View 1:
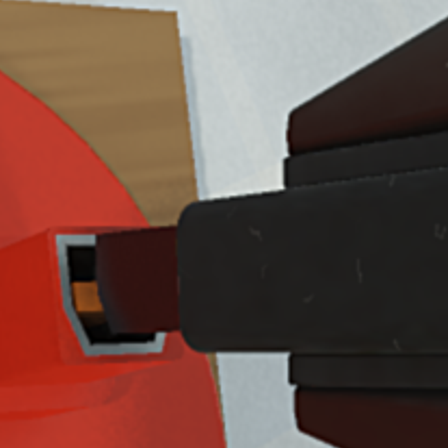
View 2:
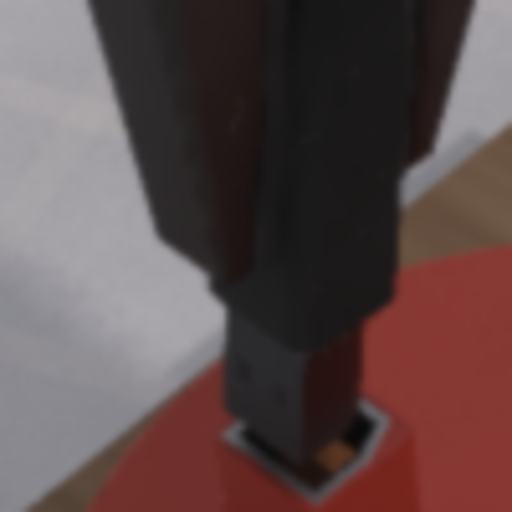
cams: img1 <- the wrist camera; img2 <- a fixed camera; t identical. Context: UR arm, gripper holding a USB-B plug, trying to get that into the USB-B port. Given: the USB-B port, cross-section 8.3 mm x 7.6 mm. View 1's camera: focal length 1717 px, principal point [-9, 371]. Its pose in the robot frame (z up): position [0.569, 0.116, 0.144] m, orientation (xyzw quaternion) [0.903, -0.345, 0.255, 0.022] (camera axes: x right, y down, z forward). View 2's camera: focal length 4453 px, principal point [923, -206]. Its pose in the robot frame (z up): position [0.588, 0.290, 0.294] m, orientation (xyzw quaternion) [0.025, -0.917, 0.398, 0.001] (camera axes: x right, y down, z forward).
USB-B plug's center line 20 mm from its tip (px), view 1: [314, 271]
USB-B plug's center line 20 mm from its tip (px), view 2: [305, 210]
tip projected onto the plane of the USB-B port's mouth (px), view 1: [126, 287]
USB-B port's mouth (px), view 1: [117, 294]
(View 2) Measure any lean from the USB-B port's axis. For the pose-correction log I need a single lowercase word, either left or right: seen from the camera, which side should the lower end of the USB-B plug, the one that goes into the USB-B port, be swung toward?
right
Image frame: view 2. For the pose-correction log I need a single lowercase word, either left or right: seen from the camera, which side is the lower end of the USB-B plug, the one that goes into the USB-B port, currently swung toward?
left
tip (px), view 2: [297, 414]
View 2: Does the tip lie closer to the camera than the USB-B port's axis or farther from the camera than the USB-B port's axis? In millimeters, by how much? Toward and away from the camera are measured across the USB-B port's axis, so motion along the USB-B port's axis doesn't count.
0.4 mm farther
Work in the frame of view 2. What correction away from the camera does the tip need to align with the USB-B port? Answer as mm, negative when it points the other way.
-0.4
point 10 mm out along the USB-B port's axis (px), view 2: [303, 344]
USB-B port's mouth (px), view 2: [313, 433]
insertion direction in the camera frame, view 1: [-0.48, 0.14, 0.87]
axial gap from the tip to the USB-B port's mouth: 1.8 mm
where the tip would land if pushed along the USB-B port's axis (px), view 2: [299, 430]
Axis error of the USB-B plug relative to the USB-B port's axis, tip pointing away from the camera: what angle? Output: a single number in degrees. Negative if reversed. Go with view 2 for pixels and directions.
-5
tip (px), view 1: [139, 283]
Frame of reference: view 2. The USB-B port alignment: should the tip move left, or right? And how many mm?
1.0 mm right
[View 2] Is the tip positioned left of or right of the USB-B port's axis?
left
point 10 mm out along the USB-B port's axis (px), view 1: [193, 269]
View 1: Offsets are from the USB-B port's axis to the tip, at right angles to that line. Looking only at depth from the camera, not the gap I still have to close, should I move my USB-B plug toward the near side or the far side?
Toward the near side.
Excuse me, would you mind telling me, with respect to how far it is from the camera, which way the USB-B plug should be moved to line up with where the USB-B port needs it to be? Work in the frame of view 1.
Nearer the camera
